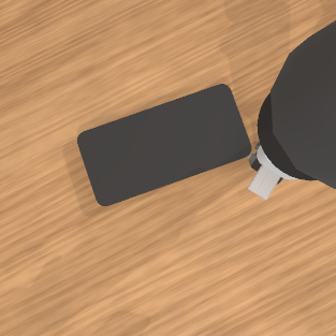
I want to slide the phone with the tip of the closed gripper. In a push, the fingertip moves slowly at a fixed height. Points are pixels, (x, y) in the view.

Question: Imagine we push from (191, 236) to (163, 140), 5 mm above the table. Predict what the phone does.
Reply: It slides along with almost no turn.
